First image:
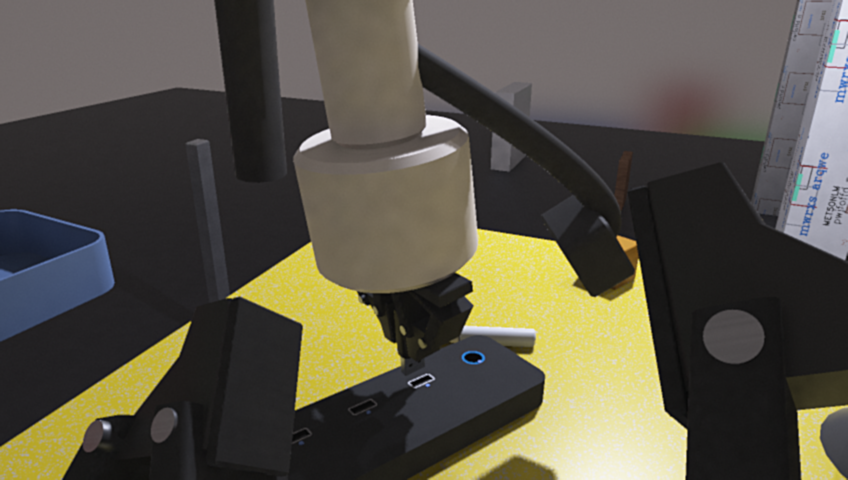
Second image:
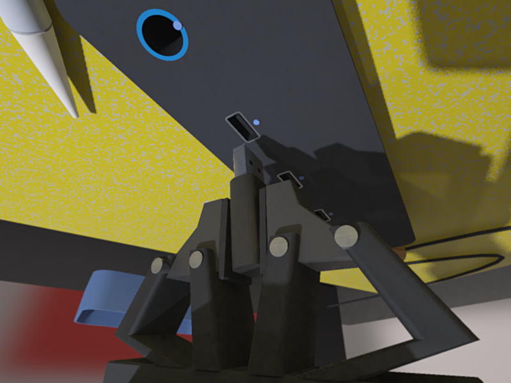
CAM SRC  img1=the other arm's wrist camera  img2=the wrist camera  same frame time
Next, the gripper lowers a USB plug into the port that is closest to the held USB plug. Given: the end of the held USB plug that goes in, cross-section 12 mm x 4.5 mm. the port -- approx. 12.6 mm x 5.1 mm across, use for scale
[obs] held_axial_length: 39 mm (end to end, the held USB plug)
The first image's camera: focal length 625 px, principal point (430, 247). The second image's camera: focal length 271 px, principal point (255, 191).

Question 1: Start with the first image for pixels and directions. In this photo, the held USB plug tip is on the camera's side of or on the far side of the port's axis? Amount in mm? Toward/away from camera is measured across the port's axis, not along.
camera's side, 2.2 mm
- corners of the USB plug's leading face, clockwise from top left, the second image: (232, 148), (244, 143), (262, 161), (251, 166)
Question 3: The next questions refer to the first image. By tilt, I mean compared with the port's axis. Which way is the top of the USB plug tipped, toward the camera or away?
toward
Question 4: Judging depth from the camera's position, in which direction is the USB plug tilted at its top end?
Toward the camera's position
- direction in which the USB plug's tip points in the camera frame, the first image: [0.04, 0.87, 0.50]
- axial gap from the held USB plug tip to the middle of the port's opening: 8.5 mm
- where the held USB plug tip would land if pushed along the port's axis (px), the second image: (249, 137)
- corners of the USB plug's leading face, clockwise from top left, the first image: (400, 372), (420, 362), (425, 367), (405, 376)
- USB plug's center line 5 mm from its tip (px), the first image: (412, 361)
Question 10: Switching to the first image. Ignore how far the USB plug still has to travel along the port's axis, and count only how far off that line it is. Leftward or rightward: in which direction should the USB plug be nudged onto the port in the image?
Rightward
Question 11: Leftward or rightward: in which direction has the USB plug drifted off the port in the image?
Leftward
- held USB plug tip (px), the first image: (413, 369)
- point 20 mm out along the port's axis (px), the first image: (421, 348)
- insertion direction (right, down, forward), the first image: [-0.01, 0.92, 0.40]
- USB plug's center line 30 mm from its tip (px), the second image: (254, 238)
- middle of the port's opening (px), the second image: (243, 128)
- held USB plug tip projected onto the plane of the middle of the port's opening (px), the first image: (413, 383)
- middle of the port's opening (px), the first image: (421, 380)
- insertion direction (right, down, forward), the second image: [0.03, -0.83, 0.56]
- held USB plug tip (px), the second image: (248, 155)
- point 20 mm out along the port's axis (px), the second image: (239, 173)
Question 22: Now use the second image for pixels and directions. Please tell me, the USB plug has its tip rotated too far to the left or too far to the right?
Too far to the left.
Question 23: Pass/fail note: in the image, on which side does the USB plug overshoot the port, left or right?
Right
